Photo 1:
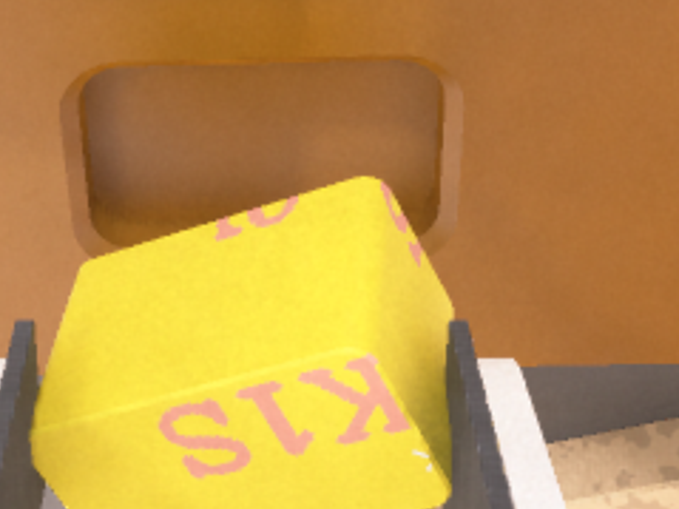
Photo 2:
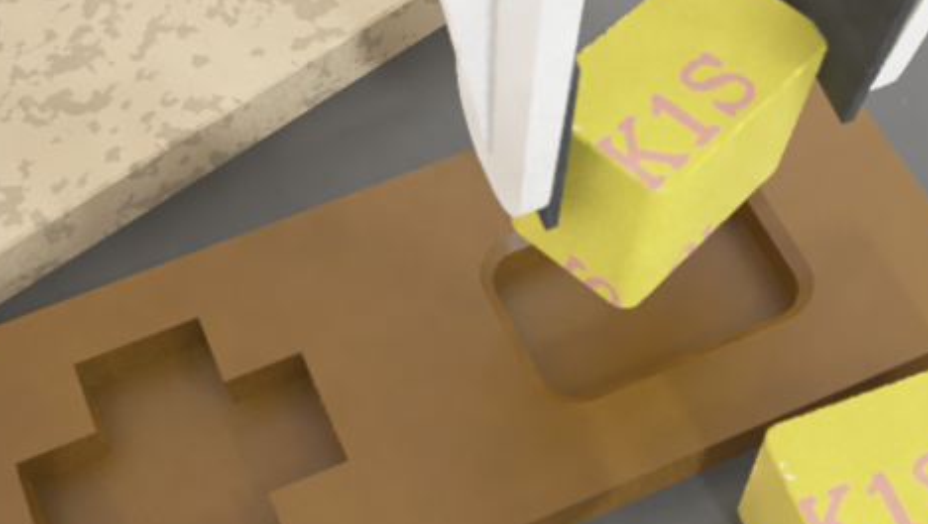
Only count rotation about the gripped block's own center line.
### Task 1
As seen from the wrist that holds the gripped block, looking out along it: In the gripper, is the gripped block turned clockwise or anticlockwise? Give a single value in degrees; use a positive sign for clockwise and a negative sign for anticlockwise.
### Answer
-27
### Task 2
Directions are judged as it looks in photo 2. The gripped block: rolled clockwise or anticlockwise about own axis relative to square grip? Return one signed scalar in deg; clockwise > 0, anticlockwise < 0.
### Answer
-27
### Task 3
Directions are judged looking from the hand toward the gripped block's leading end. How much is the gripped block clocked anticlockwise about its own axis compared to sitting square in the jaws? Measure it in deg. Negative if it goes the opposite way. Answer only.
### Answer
+27
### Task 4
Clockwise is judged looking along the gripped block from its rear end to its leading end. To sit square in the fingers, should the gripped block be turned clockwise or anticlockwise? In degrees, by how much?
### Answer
clockwise, 27°
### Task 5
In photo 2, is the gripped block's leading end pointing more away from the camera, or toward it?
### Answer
away
